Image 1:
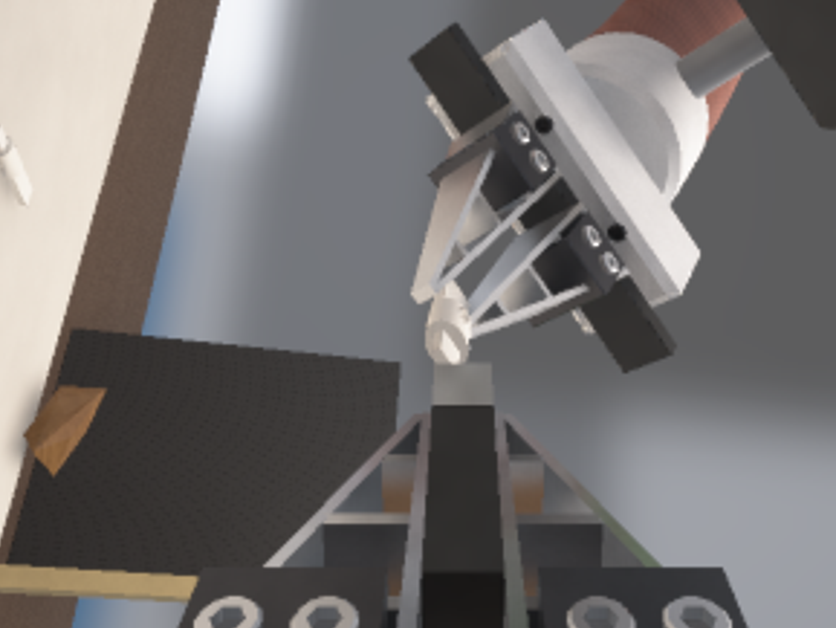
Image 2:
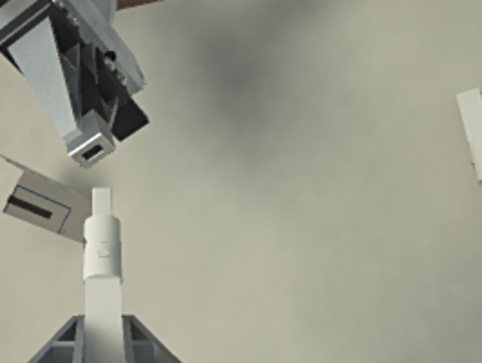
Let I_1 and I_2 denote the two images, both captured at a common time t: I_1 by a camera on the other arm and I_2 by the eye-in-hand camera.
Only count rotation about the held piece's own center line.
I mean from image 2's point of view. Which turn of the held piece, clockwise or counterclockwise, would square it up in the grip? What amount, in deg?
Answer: 0 deg
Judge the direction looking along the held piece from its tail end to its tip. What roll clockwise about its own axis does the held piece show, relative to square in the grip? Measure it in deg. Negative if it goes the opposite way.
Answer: 0
